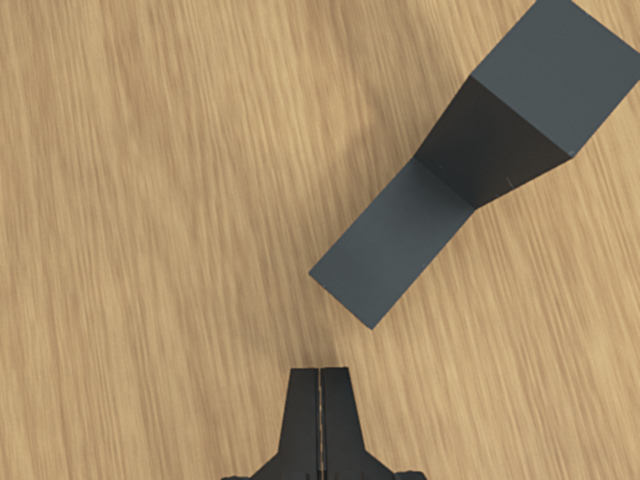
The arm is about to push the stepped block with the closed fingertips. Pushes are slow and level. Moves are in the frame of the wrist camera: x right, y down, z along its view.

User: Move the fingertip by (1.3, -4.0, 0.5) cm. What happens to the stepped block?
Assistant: It slides, and turns clockwise by about 5° (seen from above).

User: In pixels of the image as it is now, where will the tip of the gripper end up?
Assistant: (358, 258)
